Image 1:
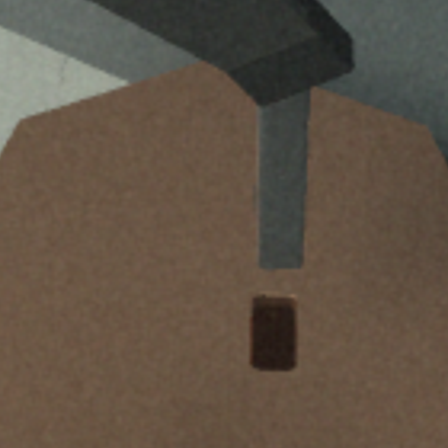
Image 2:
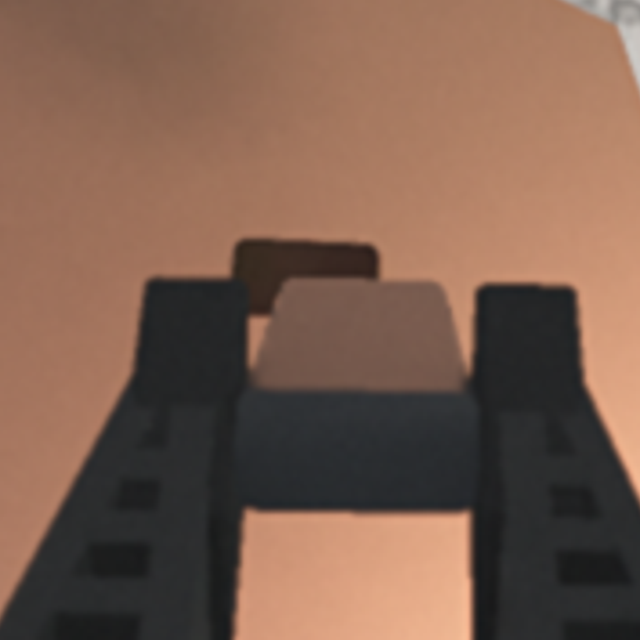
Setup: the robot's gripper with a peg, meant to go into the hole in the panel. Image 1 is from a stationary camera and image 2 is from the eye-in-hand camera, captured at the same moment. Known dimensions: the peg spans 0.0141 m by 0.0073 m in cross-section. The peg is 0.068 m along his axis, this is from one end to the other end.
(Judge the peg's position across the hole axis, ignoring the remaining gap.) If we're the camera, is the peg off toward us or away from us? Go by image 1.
toward us
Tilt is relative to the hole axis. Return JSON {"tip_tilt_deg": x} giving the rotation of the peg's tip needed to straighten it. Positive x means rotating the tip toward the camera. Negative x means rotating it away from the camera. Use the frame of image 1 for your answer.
{"tip_tilt_deg": -4}
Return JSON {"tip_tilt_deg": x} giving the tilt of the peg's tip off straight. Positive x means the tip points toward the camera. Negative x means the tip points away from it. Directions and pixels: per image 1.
{"tip_tilt_deg": 4}
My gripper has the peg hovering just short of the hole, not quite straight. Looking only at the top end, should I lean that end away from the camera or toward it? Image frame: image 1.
Toward the camera.
